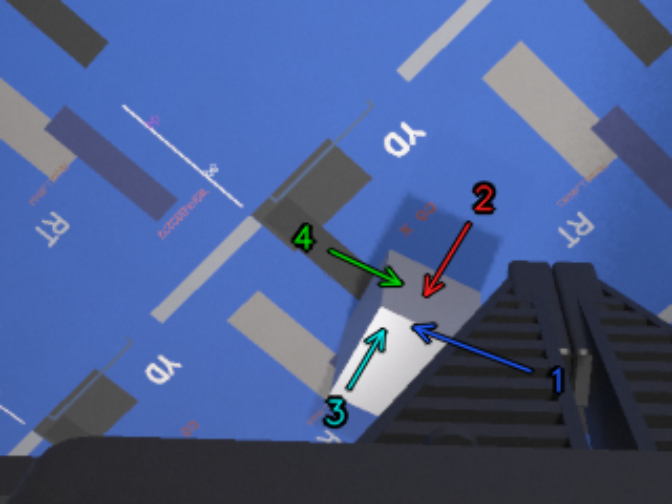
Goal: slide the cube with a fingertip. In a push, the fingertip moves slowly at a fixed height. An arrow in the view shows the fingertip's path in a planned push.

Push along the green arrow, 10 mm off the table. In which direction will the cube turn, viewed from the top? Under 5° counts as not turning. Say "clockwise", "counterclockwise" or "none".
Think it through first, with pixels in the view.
The push goes from [330, 250] to [399, 283].
In the view, it goes mostly right.
The center of mass is at [409, 340]. Projected to the push's height, it's at [410, 323].
The push's line passes above the center of mass.
Pushing right, above the center of mass, turns it clockwise.
Answer: clockwise
